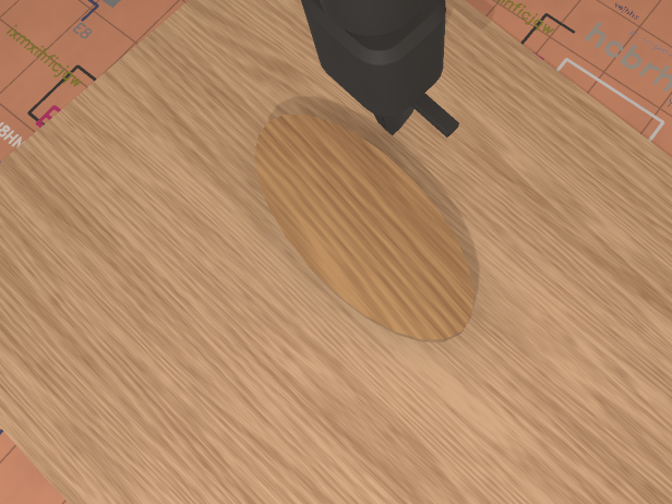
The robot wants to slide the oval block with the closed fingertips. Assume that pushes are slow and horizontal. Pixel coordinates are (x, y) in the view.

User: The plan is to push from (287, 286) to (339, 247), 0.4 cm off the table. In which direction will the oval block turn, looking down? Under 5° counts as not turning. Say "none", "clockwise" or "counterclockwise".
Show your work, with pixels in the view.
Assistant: In the view, it goes mostly right.
The center of mass is at (362, 224).
The push's line passes through the center of mass.
Pushing right, through the center of mass, slides it with almost no turn.
Answer: none
